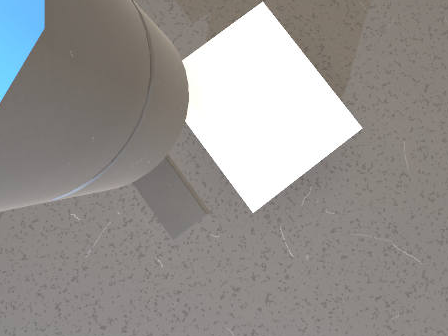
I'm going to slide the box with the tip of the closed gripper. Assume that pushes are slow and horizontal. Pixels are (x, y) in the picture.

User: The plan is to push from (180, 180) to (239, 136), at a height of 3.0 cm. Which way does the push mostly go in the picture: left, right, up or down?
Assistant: right

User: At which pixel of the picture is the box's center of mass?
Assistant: (261, 115)

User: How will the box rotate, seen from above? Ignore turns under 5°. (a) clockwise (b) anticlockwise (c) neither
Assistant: c
